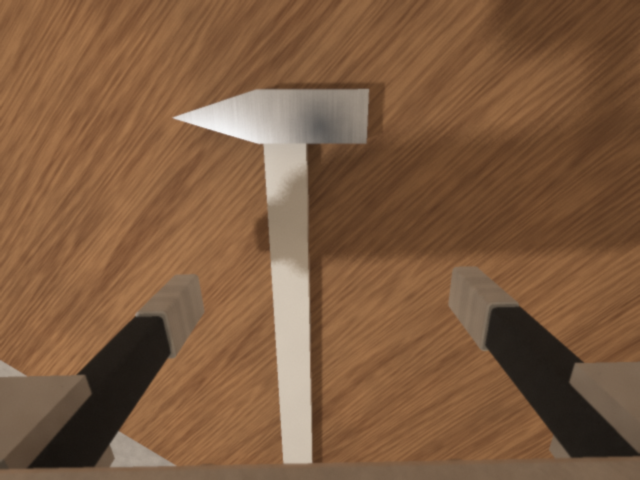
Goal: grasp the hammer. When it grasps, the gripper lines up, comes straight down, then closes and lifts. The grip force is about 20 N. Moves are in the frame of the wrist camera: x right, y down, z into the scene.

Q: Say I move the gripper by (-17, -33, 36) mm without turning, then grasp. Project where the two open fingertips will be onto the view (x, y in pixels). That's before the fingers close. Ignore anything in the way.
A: (194, 220) and (387, 214)

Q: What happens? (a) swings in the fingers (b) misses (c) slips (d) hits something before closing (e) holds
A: e
